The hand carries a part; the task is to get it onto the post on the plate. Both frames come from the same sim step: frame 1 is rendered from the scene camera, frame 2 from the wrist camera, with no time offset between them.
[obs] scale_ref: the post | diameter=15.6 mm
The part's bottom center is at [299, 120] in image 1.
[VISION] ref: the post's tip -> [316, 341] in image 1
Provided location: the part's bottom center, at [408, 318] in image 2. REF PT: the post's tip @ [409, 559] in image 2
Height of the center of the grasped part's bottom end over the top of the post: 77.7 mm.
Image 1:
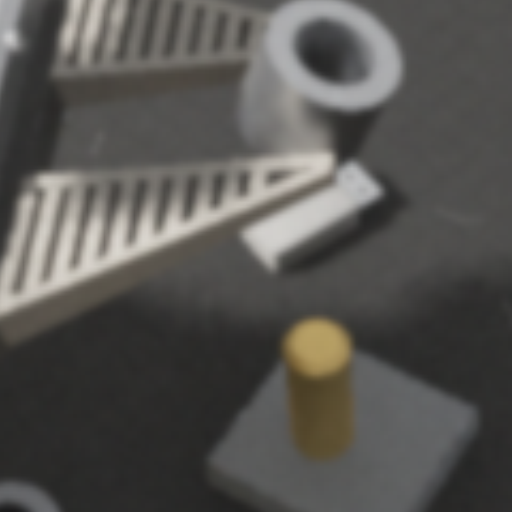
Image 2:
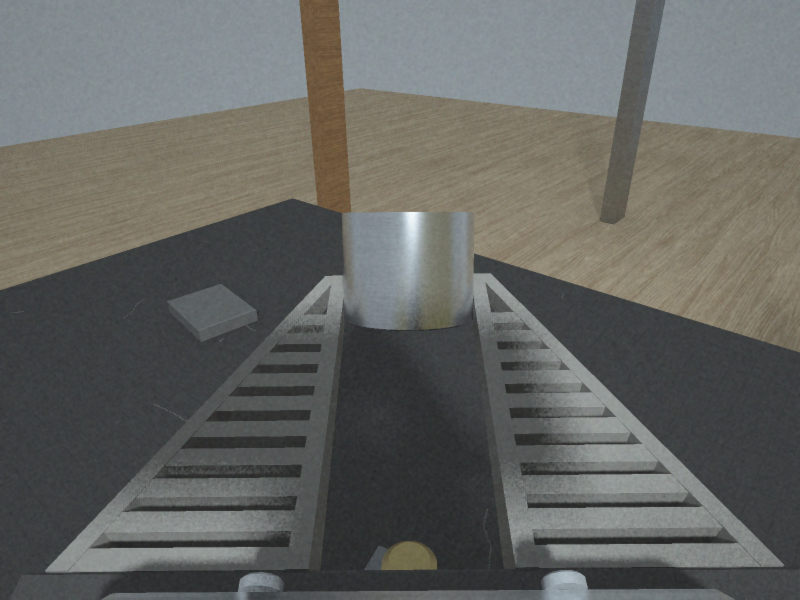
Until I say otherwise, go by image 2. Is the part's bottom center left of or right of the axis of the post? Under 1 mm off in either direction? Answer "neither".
neither
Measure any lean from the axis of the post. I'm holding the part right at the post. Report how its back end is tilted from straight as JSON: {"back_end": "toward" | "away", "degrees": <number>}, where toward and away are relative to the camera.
{"back_end": "away", "degrees": 20}
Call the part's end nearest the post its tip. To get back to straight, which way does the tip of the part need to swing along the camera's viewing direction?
Away from the camera
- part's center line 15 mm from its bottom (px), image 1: [323, 74]
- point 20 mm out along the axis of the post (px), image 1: [313, 290]
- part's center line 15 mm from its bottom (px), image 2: [408, 246]
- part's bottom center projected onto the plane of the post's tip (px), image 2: [410, 560]
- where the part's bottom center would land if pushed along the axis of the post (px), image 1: [315, 342]
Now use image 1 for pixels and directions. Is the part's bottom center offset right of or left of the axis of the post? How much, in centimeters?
0.0 cm
